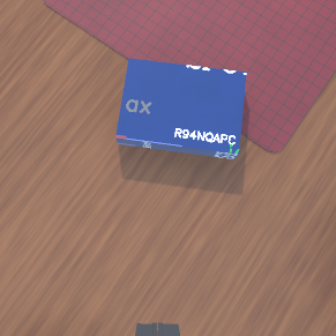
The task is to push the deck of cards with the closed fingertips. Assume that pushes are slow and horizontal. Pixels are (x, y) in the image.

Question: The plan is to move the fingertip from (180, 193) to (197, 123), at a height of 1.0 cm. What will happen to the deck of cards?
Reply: It slides, and turns counterclockwise by about 15° (seen from above).
